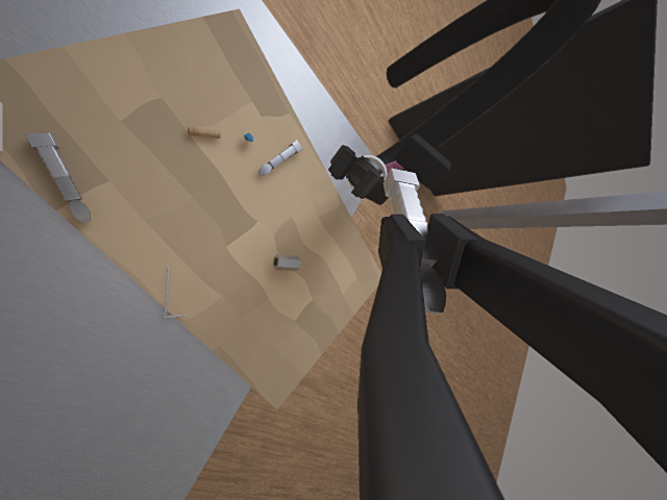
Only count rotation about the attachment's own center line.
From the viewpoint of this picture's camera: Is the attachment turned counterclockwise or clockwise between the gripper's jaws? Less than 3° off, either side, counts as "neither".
clockwise
